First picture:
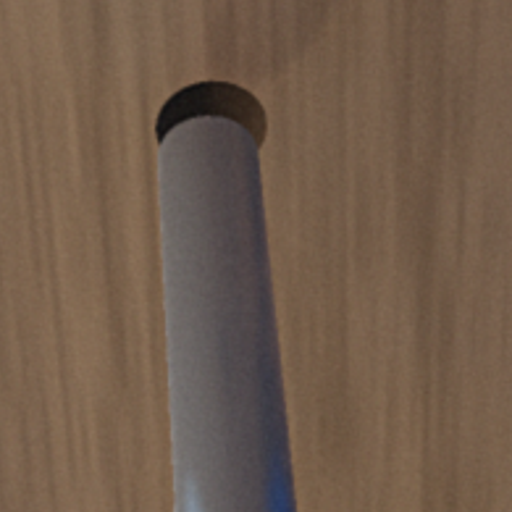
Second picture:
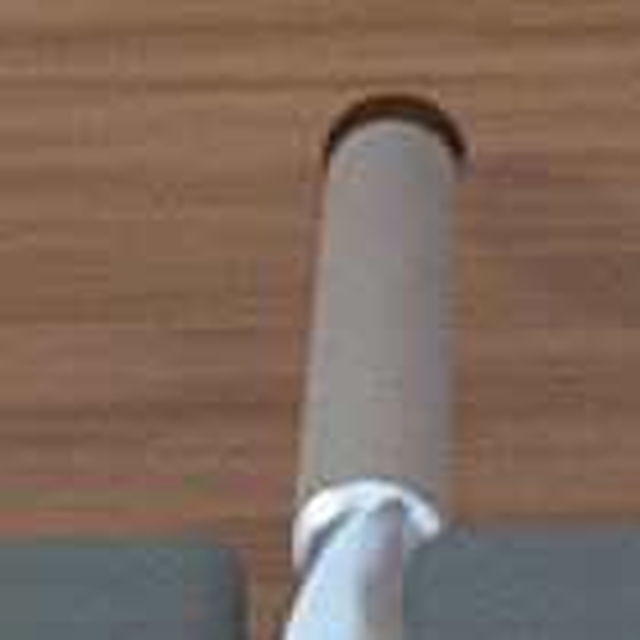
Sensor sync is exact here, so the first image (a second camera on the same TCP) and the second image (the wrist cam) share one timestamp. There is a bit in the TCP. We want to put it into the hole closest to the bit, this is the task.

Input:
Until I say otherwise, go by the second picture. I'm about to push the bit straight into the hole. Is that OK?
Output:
Yes. It's lined up and straight, so slide it straight in.
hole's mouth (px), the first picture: (211, 127)
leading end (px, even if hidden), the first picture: (207, 152)
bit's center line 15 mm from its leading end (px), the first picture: (221, 332)
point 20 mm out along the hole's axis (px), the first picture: (230, 368)
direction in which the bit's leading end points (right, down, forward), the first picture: [-0.03, -0.60, 0.80]
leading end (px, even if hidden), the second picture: (392, 175)
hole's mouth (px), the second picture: (394, 159)
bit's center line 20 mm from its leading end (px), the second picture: (378, 402)
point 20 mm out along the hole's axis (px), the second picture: (381, 380)
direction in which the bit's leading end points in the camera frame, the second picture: [-0.01, -0.40, 0.92]
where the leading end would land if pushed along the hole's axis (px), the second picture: (394, 152)
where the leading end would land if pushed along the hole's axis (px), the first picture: (205, 128)
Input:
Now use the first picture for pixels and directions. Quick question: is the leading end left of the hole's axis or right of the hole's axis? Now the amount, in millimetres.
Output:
0.3 mm left
